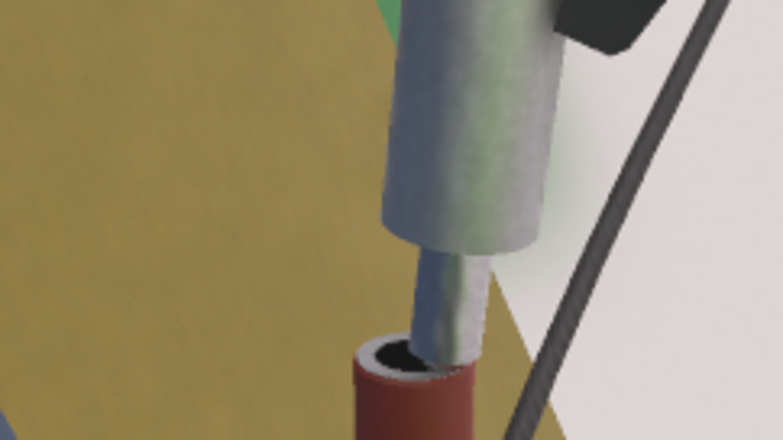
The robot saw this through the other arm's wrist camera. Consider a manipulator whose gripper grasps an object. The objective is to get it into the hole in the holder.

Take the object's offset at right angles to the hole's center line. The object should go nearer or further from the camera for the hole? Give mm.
Further, 2.0 mm.
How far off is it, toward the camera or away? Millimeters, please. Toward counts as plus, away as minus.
+2.0 mm
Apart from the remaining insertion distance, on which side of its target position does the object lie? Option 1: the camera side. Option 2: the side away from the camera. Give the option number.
1
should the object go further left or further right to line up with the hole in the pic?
further left
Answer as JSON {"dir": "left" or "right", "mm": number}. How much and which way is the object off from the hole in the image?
{"dir": "right", "mm": 2.3}
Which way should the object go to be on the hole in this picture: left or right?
left
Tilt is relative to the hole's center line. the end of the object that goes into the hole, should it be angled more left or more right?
right
